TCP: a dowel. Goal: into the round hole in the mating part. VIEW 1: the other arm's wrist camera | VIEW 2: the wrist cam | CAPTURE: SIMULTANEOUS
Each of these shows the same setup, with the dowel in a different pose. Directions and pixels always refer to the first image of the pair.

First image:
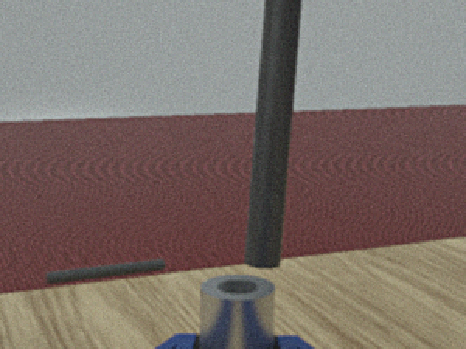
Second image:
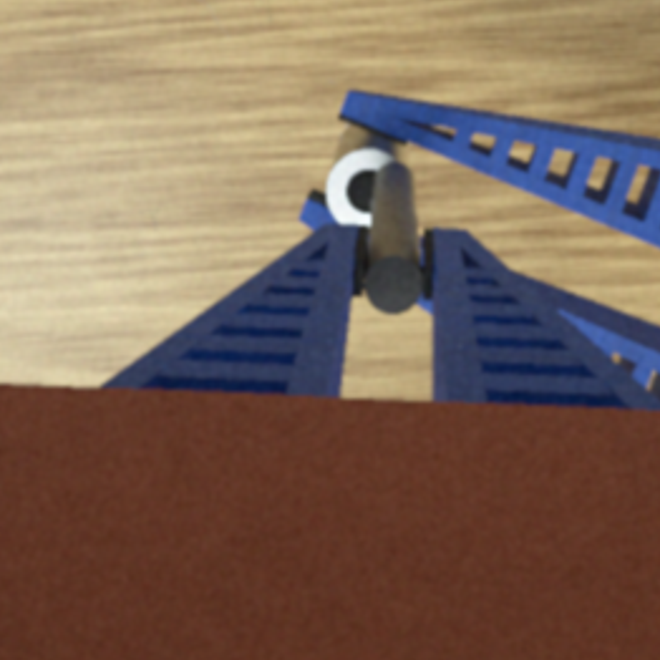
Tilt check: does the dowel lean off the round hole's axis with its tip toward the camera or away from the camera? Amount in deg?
Toward, 1 degree
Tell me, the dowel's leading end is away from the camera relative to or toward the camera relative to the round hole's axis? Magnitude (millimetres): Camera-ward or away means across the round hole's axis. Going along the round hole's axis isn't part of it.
Toward, 3.3 mm

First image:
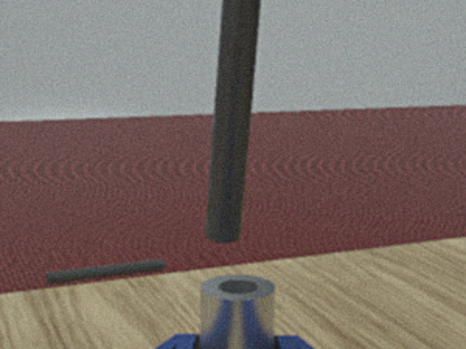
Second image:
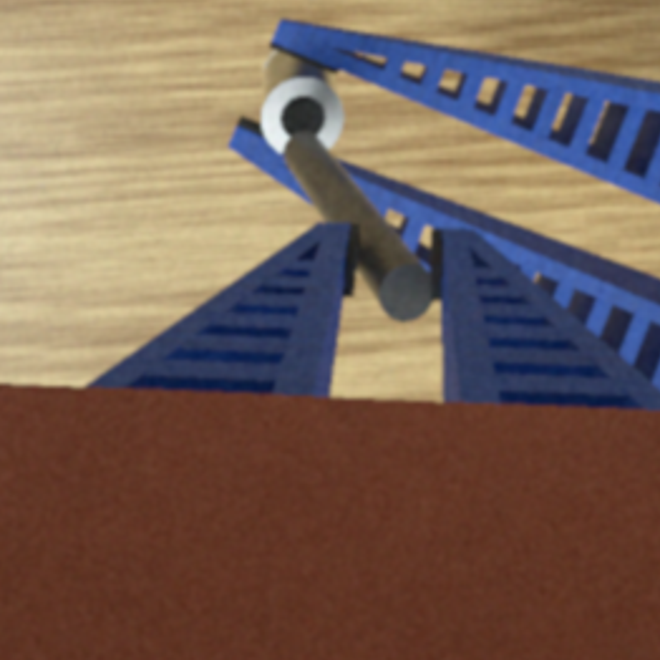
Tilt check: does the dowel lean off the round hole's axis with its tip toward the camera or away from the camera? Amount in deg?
Away, 8 degrees
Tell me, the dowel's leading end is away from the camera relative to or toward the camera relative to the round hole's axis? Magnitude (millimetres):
Toward, 1.0 mm

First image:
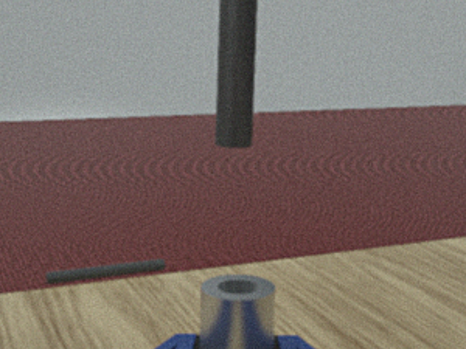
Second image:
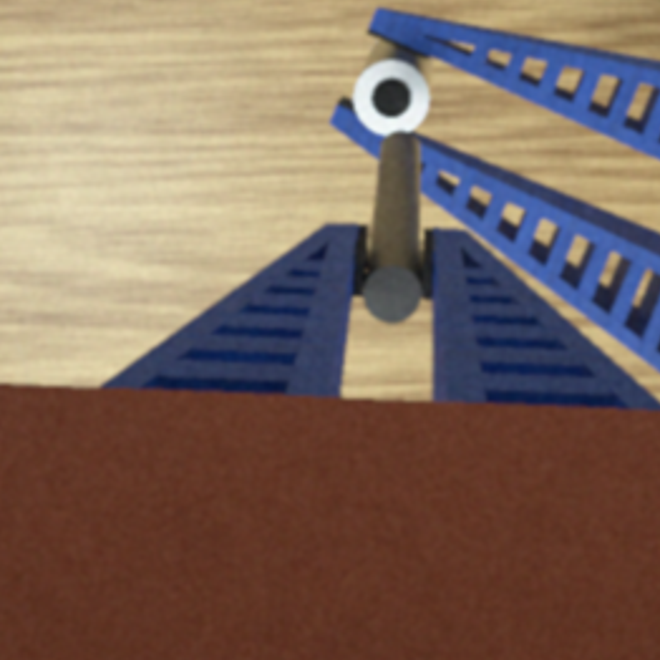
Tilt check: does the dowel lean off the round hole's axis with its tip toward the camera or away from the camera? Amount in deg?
Away, 2 degrees
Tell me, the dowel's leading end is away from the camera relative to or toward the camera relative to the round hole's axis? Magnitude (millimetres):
Toward, 4.1 mm

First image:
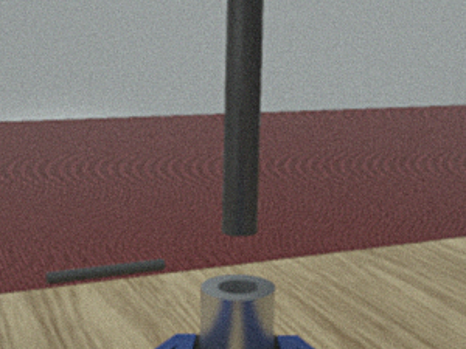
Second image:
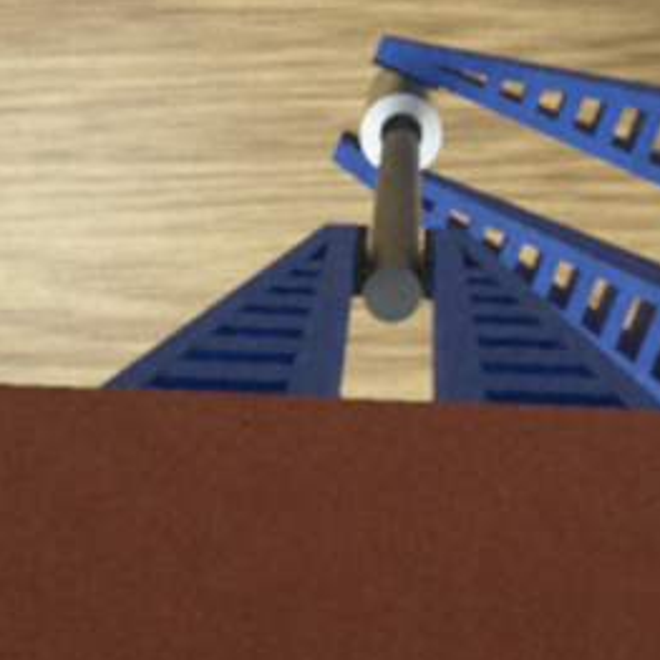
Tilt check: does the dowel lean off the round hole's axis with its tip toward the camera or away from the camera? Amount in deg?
0 degrees
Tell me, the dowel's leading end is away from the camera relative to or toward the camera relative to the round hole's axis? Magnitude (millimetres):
0.0 mm

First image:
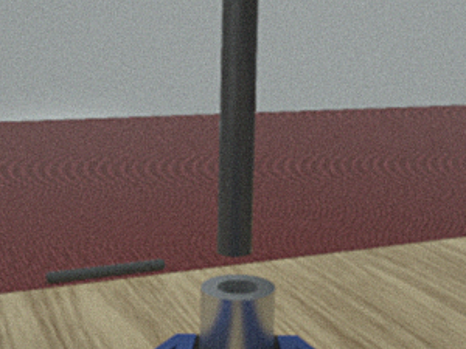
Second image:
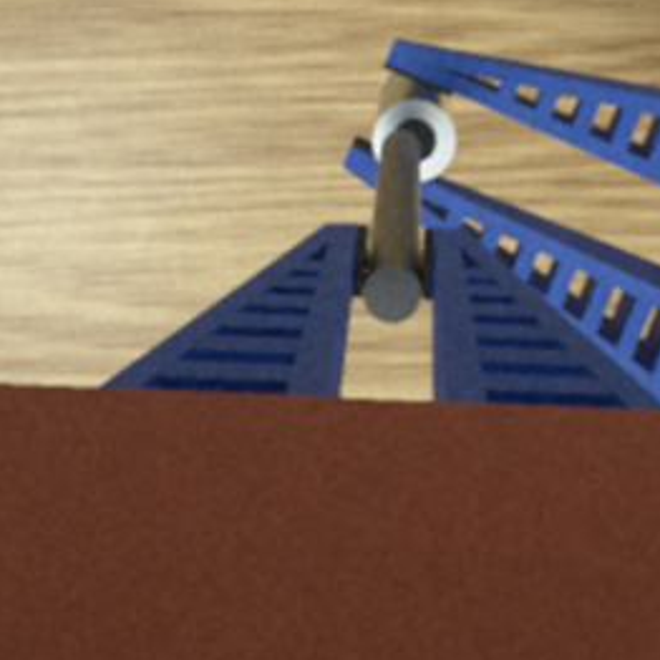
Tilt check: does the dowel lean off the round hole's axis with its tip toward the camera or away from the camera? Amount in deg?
0 degrees
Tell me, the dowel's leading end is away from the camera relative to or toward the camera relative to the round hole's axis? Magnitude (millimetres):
Away, 2.3 mm

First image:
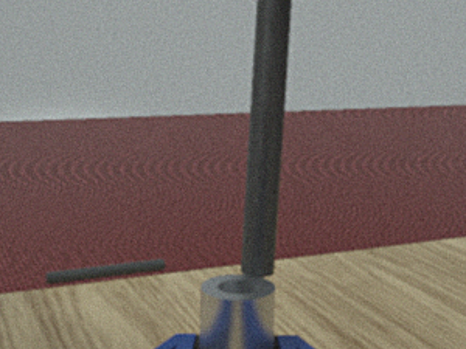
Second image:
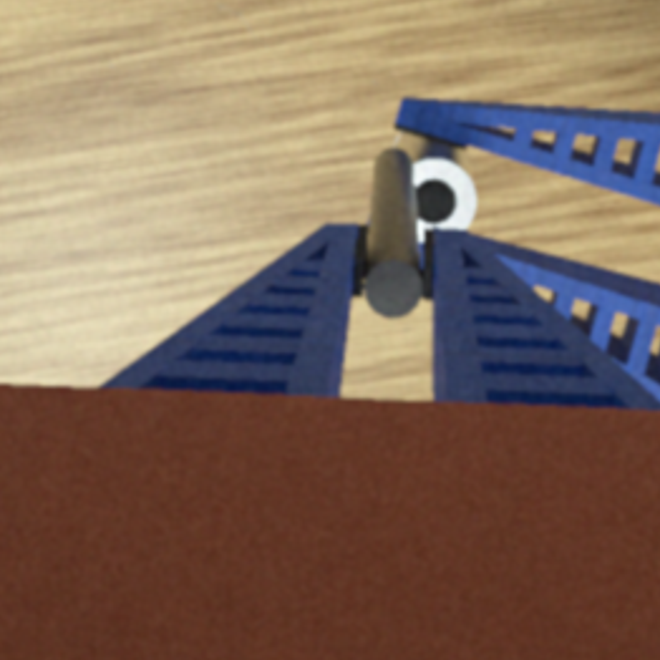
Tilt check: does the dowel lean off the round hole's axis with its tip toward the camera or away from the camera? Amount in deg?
0 degrees
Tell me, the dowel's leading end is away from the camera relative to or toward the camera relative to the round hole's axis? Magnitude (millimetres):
Away, 8.6 mm
